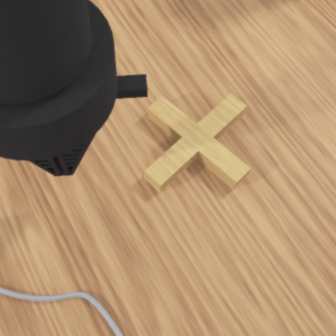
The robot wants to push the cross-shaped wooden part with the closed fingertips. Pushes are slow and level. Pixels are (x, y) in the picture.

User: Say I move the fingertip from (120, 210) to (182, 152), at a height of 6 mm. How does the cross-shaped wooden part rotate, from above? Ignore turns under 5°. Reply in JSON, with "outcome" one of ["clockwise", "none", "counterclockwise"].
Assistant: {"outcome": "none"}
